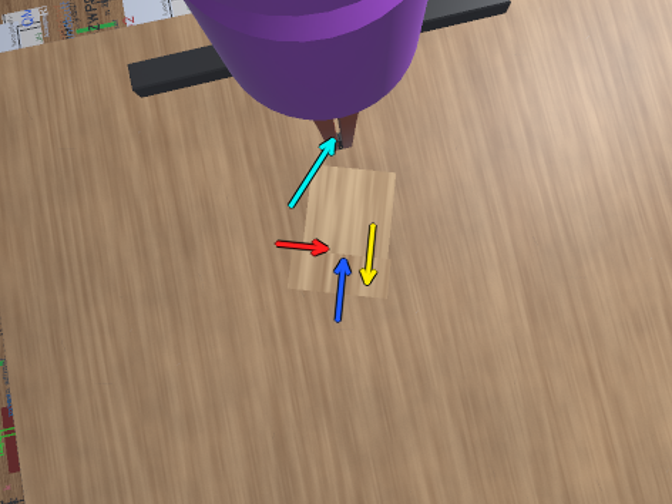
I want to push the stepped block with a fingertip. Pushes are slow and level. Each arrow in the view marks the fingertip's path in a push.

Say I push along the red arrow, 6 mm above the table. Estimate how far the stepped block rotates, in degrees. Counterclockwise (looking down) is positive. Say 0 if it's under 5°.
0
